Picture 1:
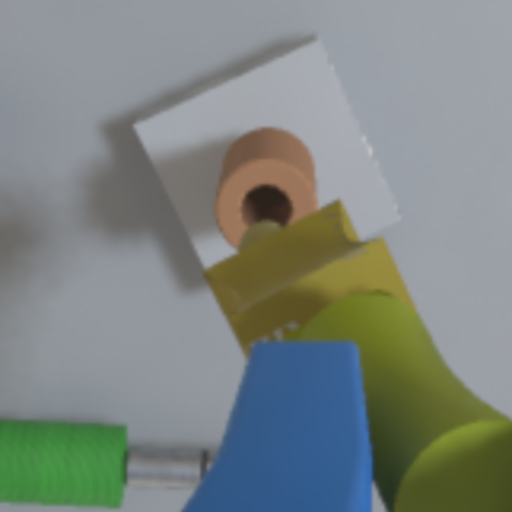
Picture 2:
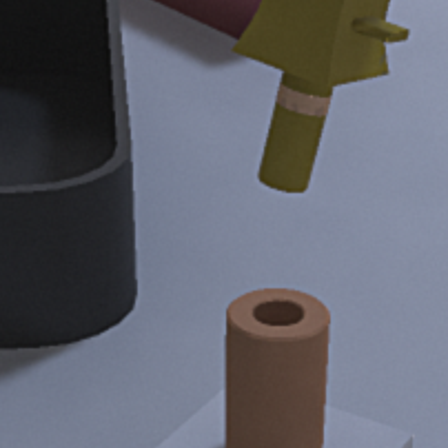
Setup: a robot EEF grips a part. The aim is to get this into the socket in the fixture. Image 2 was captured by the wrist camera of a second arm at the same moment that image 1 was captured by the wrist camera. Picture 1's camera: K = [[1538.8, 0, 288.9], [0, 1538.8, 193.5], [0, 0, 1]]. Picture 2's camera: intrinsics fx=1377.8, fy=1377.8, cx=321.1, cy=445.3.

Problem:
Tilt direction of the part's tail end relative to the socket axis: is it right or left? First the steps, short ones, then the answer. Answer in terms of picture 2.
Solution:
Tip at (282, 183)
20 mm back along its center line: (321, 27)
If it were straight, that would be at (286, 28)
The difference has a component of 34.7 px right
At about 8.37 px/mm, that's 34.7 / 8.37 = 4.1 mm
Its tail end leans asin(4.1 / 20) = 12° that way, so its tip points left
Answer: Right

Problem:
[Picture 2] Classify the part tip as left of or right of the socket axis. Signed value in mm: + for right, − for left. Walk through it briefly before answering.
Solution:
Tip at (282, 183), socket at (278, 312)
Gap along the axis ≈ 18.7 mm
Pushed straight in, it lands at (278, 312)
Its miss has a component of 0.2 px right
Scale that way ≈ 7.42 px/mm
Offset = 0.2 / 7.42 = 0.0 mm
Answer: 0.0

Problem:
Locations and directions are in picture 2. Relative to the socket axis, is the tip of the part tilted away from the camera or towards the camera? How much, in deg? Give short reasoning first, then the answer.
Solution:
If it were straight, the part would be seen about 65° from end-on
It's seen about 73° from end-on
Its tail end leans 73 - 65 = 8° away from the camera, so its tip points towards the camera
Answer: 8° towards
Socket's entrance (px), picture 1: (266, 210)
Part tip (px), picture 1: (264, 245)
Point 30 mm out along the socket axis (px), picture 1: (262, 271)
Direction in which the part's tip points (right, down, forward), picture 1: [-0.24, -0.24, 0.94]
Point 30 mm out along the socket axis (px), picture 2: (284, 98)
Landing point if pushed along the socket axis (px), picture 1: (266, 210)
